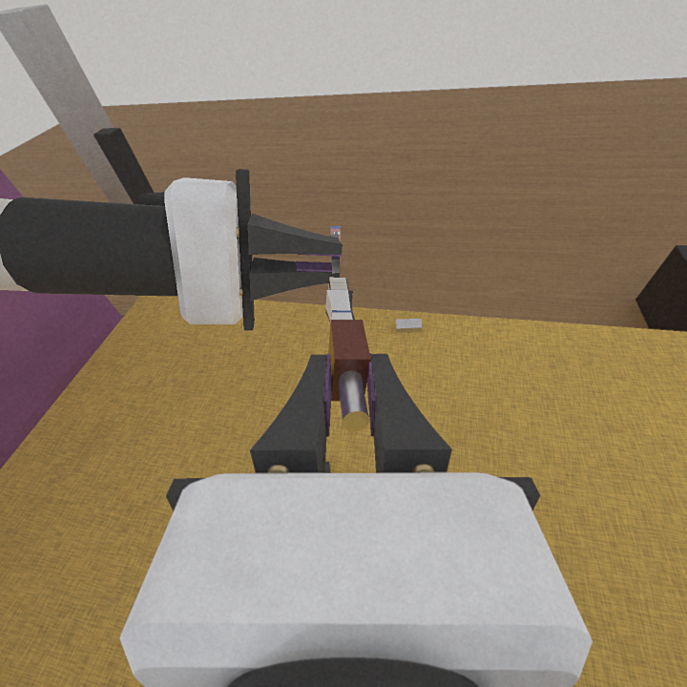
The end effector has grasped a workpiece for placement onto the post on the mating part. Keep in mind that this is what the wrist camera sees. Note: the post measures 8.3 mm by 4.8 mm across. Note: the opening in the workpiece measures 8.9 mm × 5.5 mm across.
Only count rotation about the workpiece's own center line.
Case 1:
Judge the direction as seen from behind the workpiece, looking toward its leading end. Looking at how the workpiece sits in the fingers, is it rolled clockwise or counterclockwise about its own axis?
Clockwise
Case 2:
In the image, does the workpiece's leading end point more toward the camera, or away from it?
Away
